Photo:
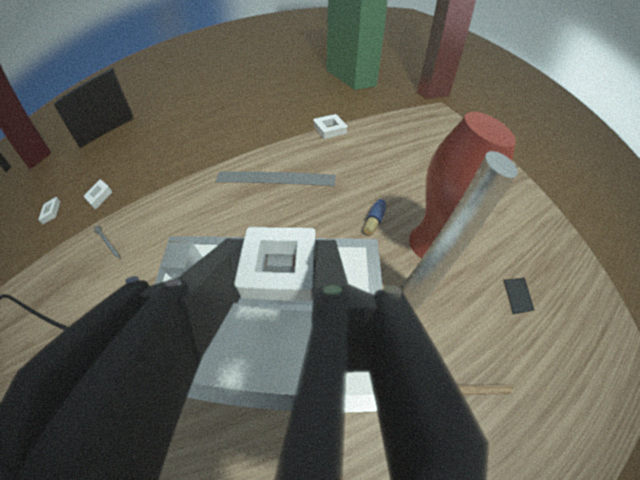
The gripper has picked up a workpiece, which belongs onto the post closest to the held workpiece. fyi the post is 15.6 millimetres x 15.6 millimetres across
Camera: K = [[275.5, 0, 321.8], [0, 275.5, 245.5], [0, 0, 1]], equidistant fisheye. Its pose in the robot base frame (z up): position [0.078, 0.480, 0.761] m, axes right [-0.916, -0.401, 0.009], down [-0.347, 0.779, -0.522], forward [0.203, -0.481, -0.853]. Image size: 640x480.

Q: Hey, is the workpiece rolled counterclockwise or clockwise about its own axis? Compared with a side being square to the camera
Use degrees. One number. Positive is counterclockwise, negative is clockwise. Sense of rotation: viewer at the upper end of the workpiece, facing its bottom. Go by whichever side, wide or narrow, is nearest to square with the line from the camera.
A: -16
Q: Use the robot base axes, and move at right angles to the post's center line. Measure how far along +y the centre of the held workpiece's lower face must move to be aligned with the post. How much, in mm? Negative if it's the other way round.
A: -8
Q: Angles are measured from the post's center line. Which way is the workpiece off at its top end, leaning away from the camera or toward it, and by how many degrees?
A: Away from the camera, 6°
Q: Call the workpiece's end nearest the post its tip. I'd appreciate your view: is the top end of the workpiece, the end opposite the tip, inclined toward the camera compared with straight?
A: No
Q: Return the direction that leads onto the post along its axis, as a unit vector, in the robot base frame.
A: [0.00, 0.00, -1.00]
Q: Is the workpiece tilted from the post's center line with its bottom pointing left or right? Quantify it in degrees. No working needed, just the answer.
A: left, 2°
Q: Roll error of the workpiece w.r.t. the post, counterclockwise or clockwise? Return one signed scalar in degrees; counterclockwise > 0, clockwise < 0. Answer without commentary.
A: 0
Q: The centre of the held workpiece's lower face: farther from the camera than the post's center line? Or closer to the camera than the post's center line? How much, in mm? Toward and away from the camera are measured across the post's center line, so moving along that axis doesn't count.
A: closer, 8 mm
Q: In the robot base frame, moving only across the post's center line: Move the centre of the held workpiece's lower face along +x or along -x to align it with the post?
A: +x
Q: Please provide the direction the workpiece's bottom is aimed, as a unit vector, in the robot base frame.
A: [-0.04, 0.10, -0.99]
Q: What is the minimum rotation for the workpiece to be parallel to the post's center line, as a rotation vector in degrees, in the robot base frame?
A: [-6, -2, 0]
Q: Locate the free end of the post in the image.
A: (280, 254)
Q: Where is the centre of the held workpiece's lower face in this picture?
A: (279, 269)
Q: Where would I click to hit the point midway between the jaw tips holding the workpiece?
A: (280, 262)
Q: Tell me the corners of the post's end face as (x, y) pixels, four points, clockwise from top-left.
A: (269, 243), (293, 244), (292, 266), (267, 265)
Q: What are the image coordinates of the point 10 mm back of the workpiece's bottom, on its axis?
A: (276, 256)
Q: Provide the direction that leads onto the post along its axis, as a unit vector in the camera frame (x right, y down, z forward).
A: [-0.01, 0.52, 0.85]
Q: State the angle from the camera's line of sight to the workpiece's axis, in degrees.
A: 34°
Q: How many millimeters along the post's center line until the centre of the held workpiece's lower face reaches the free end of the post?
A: 2 mm
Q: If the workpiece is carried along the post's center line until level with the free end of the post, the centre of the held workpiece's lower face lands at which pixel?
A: (280, 271)
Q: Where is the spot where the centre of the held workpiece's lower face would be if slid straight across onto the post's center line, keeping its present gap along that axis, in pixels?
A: (280, 252)
